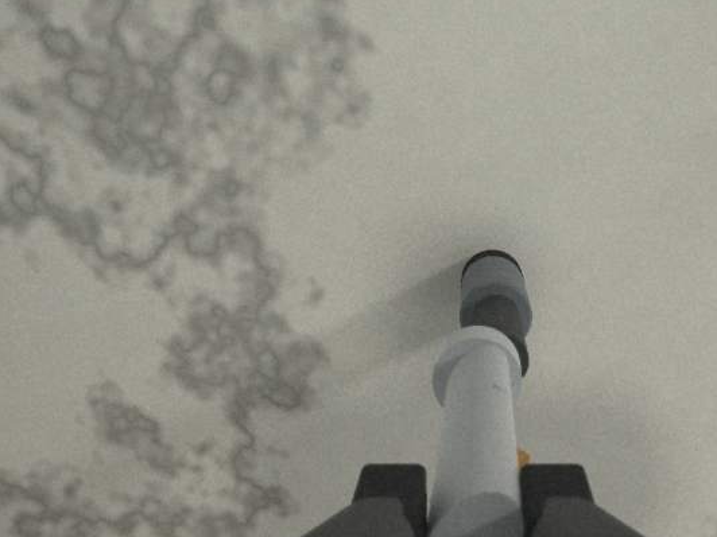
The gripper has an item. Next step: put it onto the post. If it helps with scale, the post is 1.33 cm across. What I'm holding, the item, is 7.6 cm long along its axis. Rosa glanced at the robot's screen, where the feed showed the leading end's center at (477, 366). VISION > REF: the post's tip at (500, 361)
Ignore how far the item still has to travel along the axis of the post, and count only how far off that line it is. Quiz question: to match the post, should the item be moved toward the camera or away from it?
Away from it
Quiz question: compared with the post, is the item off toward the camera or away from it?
Toward it
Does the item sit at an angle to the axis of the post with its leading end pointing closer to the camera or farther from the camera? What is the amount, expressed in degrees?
1° farther
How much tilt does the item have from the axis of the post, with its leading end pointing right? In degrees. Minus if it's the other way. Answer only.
1
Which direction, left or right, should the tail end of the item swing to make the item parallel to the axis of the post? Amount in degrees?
1° right
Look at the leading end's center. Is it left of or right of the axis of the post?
left
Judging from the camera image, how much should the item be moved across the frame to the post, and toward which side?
5 mm toward the right
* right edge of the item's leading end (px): (519, 363)
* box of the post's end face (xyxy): [472, 334, 529, 388]
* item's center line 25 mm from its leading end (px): (476, 406)
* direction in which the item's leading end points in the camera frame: [0.01, -0.33, 0.94]
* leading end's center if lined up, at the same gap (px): (502, 377)
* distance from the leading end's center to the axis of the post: 6 mm
